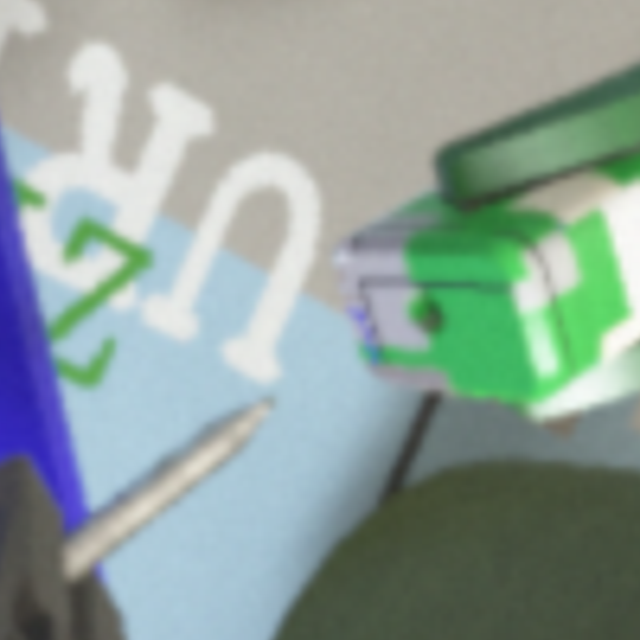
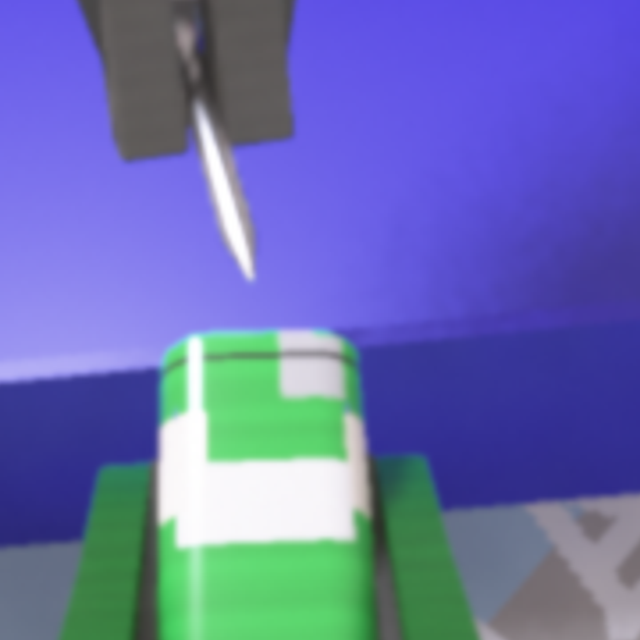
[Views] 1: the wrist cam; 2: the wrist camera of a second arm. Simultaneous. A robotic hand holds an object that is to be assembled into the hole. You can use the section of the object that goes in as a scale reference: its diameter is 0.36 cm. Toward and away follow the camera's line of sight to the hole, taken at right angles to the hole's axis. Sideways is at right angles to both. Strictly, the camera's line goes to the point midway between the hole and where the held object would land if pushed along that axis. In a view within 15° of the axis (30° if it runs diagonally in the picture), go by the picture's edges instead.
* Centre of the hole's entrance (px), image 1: (424, 312)
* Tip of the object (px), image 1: (275, 396)
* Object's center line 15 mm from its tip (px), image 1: (143, 500)
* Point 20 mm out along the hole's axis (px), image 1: (263, 413)
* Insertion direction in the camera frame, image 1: [0.79, -0.40, 0.48]
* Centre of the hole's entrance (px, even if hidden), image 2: (271, 399)
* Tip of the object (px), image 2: (251, 280)
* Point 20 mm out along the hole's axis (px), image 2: (265, 206)
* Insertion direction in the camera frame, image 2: [0.05, 0.83, -0.55]
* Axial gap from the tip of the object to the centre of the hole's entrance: 14.9 mm
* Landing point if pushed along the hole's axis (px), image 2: (255, 425)
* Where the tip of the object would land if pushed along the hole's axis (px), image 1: (392, 324)
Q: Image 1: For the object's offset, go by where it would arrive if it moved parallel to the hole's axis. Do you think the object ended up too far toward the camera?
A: No
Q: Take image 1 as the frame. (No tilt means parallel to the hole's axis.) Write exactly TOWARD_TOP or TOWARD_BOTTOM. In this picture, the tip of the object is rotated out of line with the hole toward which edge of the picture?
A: TOWARD_TOP
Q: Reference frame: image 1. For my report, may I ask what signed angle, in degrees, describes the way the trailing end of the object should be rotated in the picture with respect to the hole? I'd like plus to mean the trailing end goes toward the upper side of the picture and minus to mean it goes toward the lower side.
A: +6°
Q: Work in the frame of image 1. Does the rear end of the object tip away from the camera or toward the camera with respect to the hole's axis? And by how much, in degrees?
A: 13° away
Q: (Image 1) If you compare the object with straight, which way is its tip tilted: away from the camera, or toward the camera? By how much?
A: Toward the camera, 13 degrees
